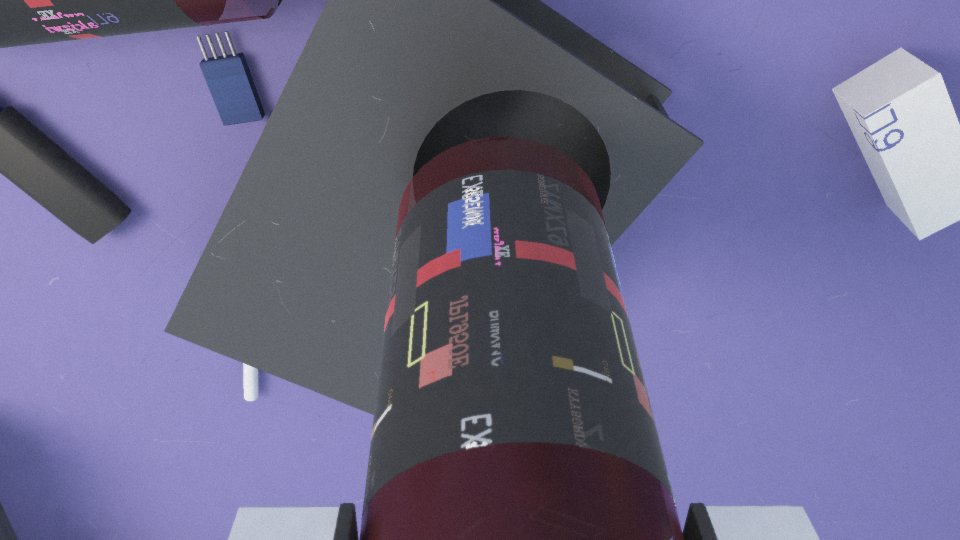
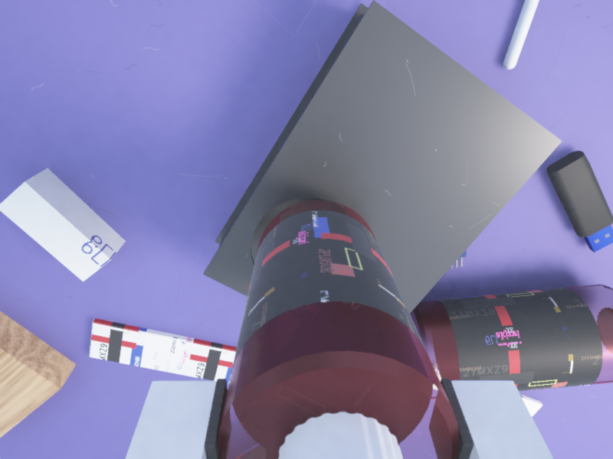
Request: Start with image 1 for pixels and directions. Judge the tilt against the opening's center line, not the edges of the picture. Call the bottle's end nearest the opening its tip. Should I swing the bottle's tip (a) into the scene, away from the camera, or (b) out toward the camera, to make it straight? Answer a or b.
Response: a
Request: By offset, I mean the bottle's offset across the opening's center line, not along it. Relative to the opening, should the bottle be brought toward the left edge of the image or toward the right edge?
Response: It should be brought toward the right edge.
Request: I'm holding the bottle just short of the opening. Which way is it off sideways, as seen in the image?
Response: Left.
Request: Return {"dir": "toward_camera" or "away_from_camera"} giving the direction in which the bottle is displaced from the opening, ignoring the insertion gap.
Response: {"dir": "away_from_camera"}
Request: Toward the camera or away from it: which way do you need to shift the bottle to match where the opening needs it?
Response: Toward
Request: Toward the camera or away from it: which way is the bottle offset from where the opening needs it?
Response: Away
